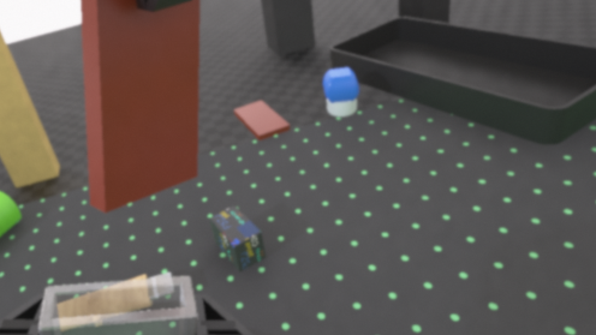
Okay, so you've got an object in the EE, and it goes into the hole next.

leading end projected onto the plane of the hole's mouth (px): (148, 258)
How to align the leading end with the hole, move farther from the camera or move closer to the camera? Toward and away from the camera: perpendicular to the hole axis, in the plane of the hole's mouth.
closer
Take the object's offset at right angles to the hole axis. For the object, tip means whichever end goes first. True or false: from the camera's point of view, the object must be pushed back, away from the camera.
False
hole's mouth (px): (119, 300)
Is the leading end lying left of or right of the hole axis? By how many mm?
right, 7.1 mm
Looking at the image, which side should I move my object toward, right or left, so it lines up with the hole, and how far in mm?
Left, 7.1 mm
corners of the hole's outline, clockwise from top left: (55, 293), (181, 284), (185, 306), (52, 317)
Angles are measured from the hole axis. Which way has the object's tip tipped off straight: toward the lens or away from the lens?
Toward the lens, by 13.3°.
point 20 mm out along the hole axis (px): (117, 234)
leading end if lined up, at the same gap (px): (116, 227)
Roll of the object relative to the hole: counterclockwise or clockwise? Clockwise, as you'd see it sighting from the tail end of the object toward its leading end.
counterclockwise
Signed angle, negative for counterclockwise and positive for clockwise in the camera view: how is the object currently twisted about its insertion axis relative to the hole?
-37.8°
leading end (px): (148, 190)
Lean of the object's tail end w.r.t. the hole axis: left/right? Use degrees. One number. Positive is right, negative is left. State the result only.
-0.4
